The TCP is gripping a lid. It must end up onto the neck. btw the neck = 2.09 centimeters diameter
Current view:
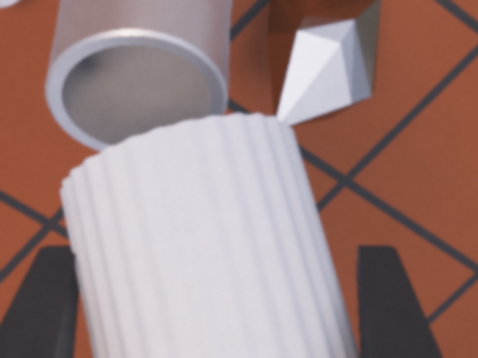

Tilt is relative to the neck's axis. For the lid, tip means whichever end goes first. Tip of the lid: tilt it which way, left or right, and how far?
18° to the right
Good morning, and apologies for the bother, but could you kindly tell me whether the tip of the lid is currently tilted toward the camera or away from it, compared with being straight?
Toward
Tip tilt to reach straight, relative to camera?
22° away from the camera.
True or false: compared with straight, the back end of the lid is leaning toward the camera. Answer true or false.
false
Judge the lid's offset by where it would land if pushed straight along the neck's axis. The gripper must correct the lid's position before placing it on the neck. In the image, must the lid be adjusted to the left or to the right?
To the left
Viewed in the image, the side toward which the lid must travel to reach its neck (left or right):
Left
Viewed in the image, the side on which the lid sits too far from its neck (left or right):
Right
